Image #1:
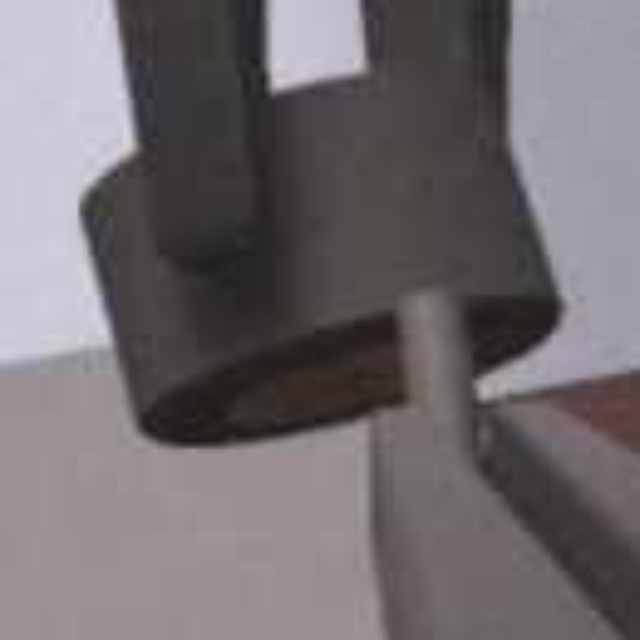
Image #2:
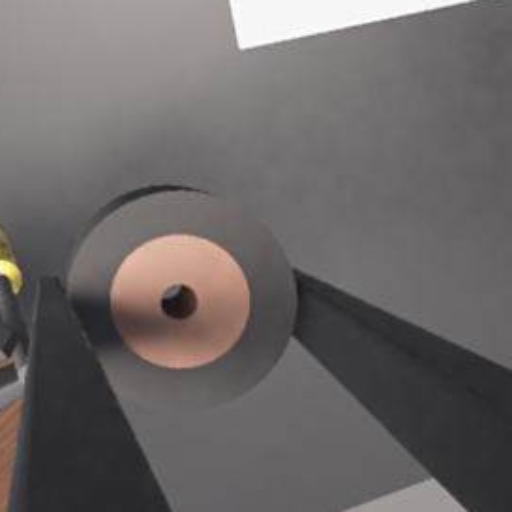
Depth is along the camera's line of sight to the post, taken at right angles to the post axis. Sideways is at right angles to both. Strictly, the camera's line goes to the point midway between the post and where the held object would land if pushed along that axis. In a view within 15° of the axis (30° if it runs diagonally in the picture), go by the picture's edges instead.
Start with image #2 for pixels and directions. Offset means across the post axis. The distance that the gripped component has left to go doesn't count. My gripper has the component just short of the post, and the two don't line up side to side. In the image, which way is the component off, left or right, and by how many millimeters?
Right, 28.9 mm
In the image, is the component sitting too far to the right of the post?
Yes
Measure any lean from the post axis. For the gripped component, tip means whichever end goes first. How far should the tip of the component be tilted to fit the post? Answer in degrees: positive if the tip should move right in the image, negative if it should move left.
-4°
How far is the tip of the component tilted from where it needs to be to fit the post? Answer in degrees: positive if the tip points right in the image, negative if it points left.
+4°
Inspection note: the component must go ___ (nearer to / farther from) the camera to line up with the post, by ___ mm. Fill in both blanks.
Farther from, 4.5 mm
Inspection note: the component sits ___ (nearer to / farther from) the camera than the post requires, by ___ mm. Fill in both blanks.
Nearer to, 4.5 mm
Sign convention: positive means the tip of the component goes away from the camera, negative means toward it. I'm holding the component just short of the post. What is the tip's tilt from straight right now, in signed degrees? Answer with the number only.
10
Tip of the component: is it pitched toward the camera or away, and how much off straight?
Away, 10°
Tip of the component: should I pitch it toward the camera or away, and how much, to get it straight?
Toward, 10°
